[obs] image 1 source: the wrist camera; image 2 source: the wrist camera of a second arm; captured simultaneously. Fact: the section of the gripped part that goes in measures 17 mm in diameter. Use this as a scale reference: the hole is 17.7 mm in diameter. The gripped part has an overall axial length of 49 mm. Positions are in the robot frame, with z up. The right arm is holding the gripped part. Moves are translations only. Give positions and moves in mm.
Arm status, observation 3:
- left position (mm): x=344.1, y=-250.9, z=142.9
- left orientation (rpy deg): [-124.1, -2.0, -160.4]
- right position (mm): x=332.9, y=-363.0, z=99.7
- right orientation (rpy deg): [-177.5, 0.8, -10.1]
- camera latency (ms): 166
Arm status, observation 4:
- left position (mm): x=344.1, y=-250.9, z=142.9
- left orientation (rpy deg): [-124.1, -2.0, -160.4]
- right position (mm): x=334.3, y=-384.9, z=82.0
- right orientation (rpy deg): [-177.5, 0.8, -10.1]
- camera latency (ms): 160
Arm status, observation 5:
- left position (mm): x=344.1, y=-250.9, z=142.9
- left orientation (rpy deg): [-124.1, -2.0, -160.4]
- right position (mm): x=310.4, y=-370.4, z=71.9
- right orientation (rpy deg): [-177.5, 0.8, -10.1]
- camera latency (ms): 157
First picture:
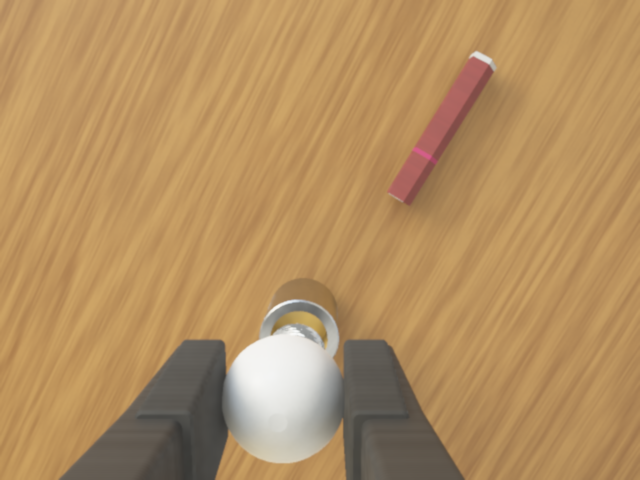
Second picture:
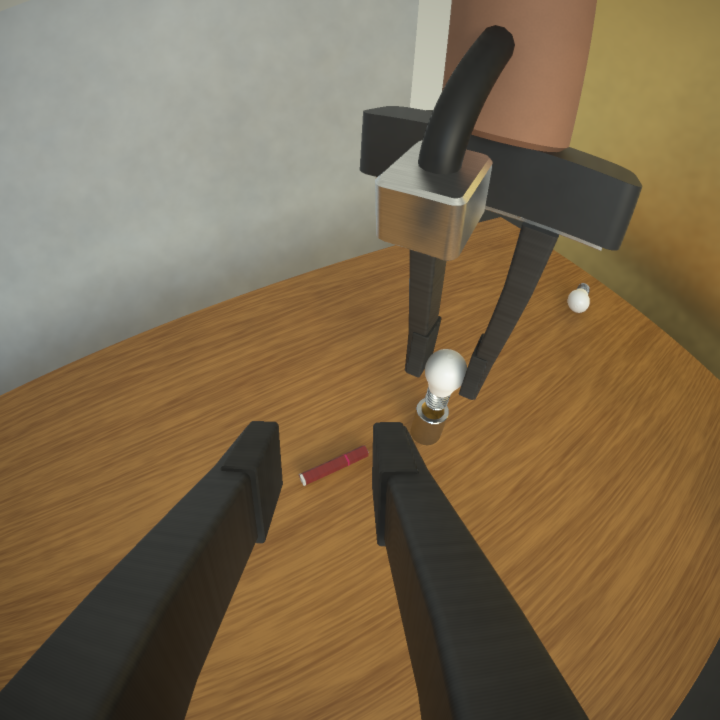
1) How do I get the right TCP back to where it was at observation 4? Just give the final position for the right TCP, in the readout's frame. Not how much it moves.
x=334.3, y=-384.9, z=82.0
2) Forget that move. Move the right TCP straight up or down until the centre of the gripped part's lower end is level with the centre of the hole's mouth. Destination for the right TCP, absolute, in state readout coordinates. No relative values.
x=310.4, y=-370.4, z=61.6
